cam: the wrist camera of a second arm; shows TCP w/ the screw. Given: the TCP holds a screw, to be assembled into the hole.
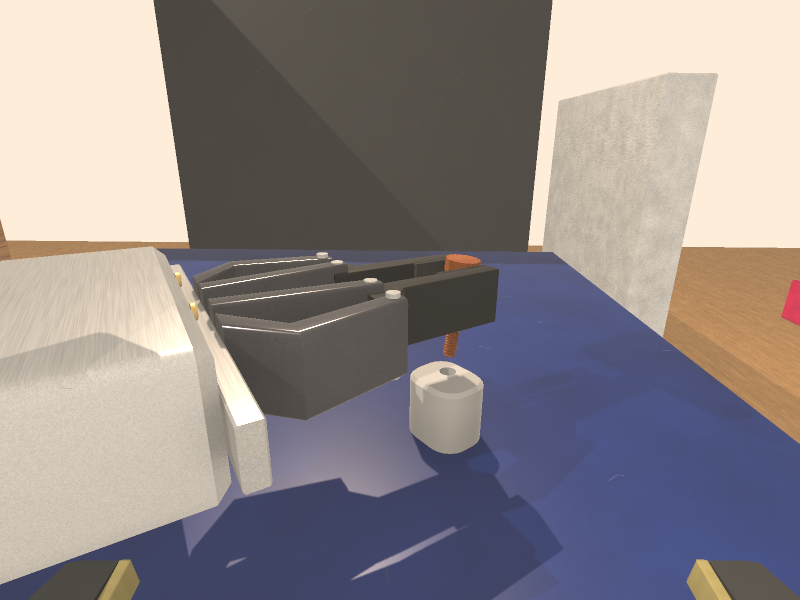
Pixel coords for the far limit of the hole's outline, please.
[447, 367]

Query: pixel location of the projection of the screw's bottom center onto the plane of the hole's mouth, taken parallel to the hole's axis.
[448, 370]

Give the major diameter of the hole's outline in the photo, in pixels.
17

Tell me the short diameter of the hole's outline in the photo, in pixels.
8

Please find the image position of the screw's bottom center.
[449, 354]

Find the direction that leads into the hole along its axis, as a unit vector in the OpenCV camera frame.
[-0.01, 0.94, 0.33]

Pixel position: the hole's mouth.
[447, 371]

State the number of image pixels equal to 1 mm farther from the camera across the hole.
1.1

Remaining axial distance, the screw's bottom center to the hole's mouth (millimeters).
8 mm

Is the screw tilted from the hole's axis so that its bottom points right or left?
left

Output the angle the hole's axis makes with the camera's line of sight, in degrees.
62

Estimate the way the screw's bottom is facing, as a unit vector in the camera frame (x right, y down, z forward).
[-0.10, 0.94, 0.34]

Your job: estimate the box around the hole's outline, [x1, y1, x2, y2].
[439, 367, 456, 375]

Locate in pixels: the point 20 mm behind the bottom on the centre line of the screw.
[455, 312]

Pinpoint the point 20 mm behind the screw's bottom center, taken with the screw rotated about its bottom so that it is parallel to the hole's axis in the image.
[451, 311]
